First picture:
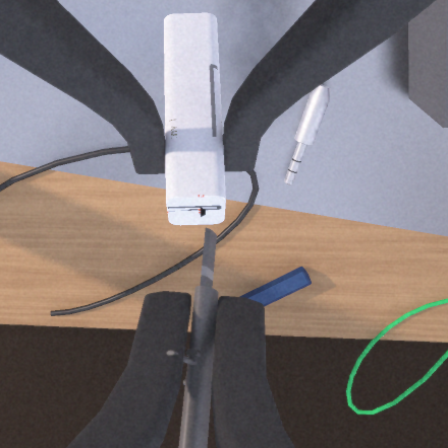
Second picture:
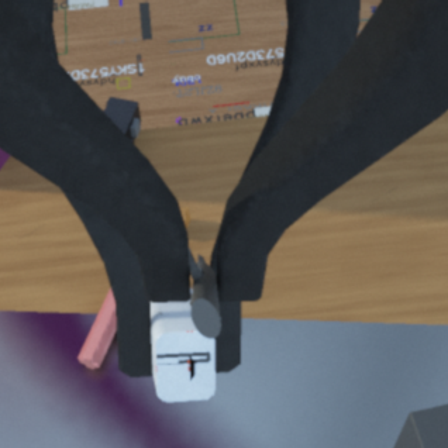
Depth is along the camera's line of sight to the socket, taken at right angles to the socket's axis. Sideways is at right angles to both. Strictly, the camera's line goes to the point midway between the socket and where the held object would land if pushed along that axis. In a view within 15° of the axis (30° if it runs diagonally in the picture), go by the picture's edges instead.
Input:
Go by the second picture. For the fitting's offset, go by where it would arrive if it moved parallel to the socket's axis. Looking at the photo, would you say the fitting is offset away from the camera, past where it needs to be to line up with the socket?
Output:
No
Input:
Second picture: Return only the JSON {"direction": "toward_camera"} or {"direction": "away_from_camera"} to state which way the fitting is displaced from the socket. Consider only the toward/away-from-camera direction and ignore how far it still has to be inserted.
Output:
{"direction": "toward_camera"}
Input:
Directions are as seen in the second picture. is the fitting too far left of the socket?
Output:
no
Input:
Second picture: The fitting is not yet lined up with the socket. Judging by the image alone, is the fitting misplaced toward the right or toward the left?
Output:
Toward the right
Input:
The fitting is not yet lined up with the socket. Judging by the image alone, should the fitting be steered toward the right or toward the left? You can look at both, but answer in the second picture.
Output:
Toward the left
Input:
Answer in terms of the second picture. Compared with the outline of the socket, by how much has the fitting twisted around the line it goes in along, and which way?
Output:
Anticlockwise, 23°.
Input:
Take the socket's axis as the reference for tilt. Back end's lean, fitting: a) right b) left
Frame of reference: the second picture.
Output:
b
